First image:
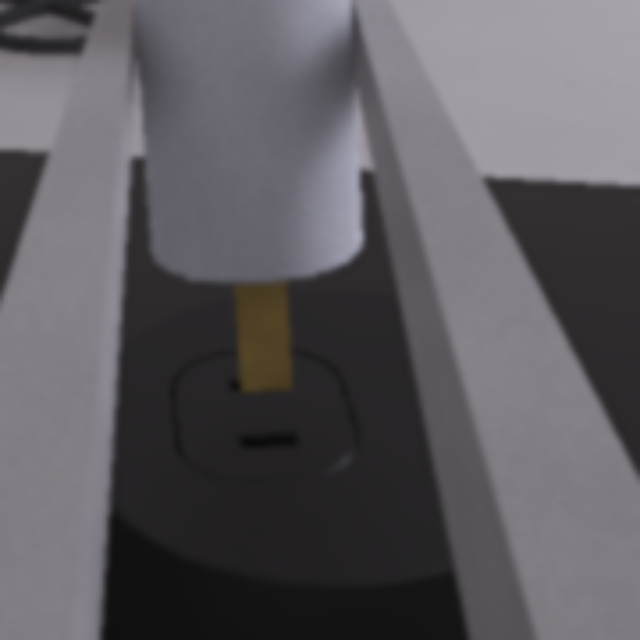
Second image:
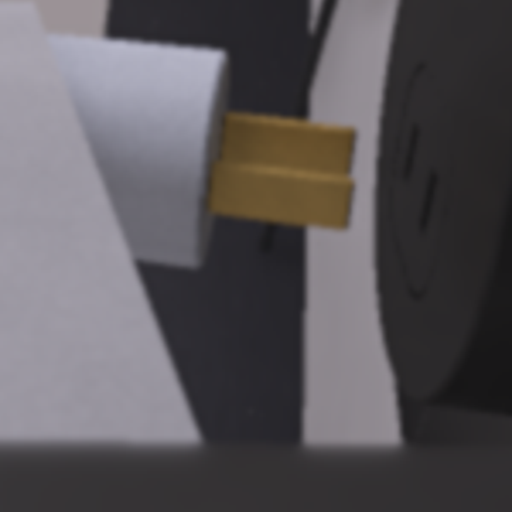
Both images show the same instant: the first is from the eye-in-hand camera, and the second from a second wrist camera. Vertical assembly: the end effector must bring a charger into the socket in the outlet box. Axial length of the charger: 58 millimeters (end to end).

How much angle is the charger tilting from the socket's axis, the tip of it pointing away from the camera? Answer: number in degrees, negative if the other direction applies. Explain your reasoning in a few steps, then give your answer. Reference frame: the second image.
If it were straight, the charger would be seen about 81° from end-on
It's seen about 88° from end-on
Its tail end leans 88 - 81 = 7° further from the camera, so its tip points nearer to the camera
=> -7
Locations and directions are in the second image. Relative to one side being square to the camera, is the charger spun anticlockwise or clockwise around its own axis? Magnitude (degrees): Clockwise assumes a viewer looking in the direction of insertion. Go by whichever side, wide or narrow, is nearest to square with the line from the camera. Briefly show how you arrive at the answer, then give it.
Across its tip, its midline runs from (349,200) to (356,154)
Square to the camera, that would run from (349,204) to (356,151)
So it's rolled about 29° clockwise
=> Clockwise, 29°
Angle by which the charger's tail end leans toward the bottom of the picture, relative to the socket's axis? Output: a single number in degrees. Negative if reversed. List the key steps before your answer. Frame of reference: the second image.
Tip at (353,177)
30 mm back along its center line: (104,146)
If it were straight, that would be at (100,151)
The difference has a component of 5.1 px toward the top of the picture
At about 8.06 px/mm, that's 5.1 / 8.06 = 0.6 mm
Its tail end leans asin(0.6 / 30) = 1° that way, so its tip points toward the bottom of the picture
=> -1
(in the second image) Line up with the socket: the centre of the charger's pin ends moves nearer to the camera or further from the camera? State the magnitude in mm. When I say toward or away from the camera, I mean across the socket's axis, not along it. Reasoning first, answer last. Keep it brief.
The second image: tip at (353,177), socket at (418,177)
The first image: tip at (264,366), socket at (262,410)
Let g be the gap along the axis, d the offset away from the second image's camera, and s the offset downward in the second image
s ≈ 0.8 mm
In the second image it looks 7.3 mm out along the axis: 0.98 g + 0.21 d = 7.3
In the first image it looks 0.3 mm across the axis (right is positive): -0.52 d - 0.85 s = 0.3
Solving: g = 7.9 mm, d = -1.9 mm
=> Further, 1.9 mm
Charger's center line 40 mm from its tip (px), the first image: (246,64)
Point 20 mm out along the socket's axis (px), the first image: (260,274)
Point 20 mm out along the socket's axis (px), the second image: (248,159)
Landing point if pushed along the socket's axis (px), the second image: (421,185)
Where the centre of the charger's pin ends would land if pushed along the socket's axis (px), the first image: (264,419)
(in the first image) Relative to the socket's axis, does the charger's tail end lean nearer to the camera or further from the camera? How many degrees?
Further, 7°
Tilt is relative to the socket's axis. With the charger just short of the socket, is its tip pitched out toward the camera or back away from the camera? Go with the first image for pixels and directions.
Out toward the camera
